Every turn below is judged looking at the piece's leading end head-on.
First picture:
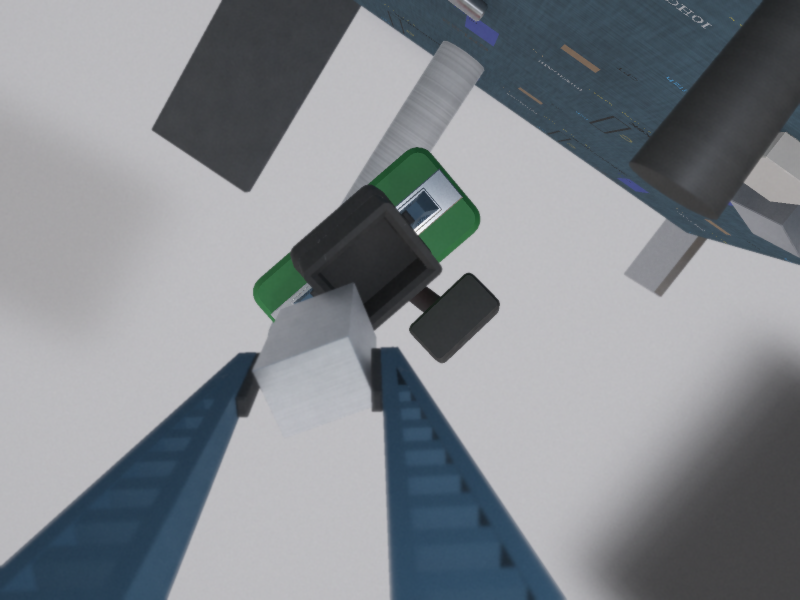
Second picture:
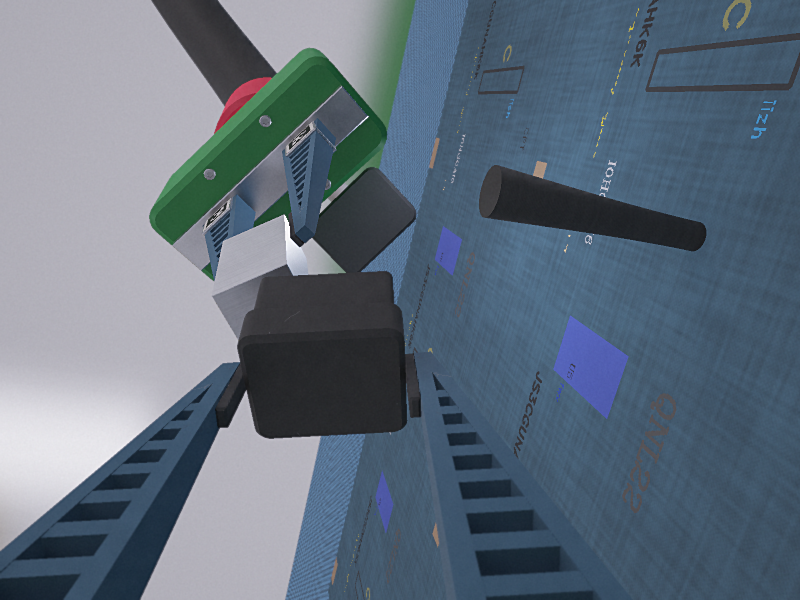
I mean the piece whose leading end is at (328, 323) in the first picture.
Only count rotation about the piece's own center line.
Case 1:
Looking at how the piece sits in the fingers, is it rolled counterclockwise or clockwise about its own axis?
clockwise
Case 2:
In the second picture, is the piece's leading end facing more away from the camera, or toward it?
toward
